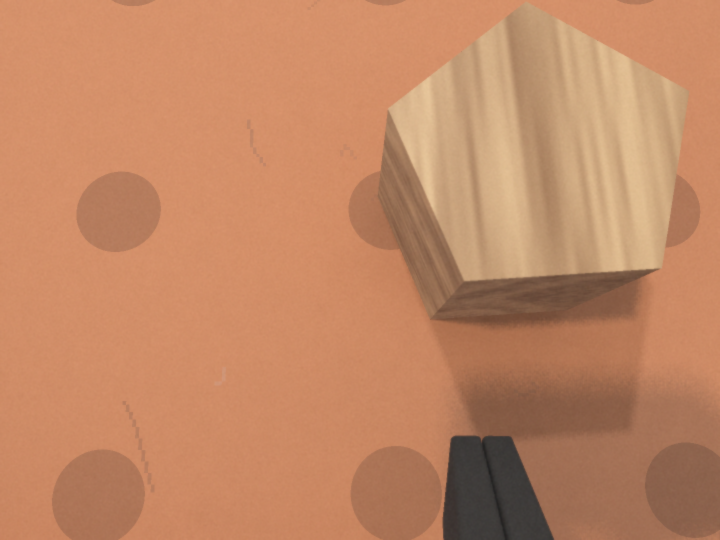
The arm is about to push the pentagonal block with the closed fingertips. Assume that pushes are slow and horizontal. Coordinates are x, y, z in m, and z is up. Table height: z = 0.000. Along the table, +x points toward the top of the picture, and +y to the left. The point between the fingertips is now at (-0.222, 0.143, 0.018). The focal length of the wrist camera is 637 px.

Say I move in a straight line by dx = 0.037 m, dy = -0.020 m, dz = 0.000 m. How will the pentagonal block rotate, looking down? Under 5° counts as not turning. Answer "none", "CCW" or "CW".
CCW
